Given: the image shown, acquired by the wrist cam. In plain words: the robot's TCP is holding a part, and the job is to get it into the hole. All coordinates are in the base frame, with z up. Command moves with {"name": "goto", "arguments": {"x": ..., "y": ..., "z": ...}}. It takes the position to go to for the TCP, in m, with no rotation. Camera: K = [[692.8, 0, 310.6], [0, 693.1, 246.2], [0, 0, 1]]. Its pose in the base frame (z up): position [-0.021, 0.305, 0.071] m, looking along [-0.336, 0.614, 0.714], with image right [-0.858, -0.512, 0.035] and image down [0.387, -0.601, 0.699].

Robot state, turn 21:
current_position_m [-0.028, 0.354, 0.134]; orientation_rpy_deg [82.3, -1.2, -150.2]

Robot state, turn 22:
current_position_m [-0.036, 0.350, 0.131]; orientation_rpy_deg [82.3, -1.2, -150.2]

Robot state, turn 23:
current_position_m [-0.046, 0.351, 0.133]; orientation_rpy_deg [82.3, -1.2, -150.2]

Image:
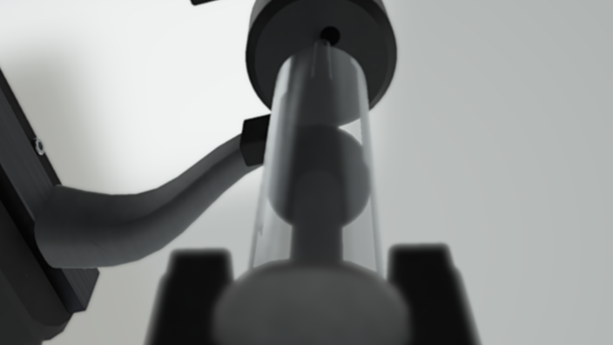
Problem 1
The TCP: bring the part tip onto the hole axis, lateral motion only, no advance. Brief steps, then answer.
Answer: Now at [-0.046, 0.351, 0.133]
Move by [-0.002, -0.001, -0.001]
x: -0.046 - 0.002 = -0.048
y: 0.351 - 0.001 = 0.350
z: 0.133 - 0.001 = 0.132
Final answer: {"name": "goto", "arguments": {"x": -0.048, "y": 0.350, "z": 0.132}}
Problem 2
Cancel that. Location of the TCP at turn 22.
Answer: [-0.036, 0.350, 0.131]
